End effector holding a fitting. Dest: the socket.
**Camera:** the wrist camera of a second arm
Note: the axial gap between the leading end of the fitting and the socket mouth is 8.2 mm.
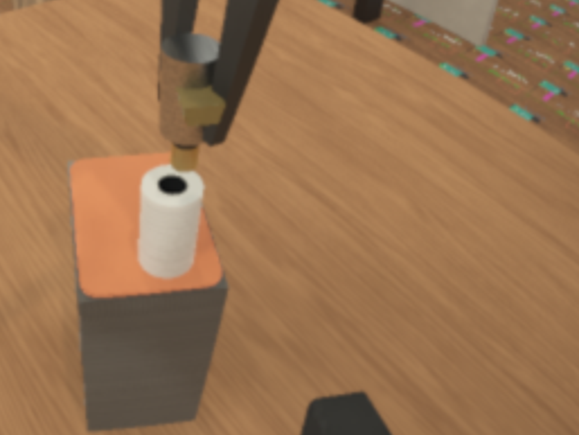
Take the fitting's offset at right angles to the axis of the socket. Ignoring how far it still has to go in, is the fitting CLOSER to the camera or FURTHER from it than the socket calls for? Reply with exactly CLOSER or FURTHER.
FURTHER
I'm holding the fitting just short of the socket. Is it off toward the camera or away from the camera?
It's off away from the camera.
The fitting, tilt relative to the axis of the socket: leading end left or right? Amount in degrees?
0°
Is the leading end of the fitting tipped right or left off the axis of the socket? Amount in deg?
0°
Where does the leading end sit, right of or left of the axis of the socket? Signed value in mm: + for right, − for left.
3.5
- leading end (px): (183, 164)
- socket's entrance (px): (172, 184)
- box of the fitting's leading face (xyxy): [170, 155, 196, 172]
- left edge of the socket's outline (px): (157, 183)
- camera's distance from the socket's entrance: 21.9 cm
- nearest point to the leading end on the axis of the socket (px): (173, 167)
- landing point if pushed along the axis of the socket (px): (182, 181)
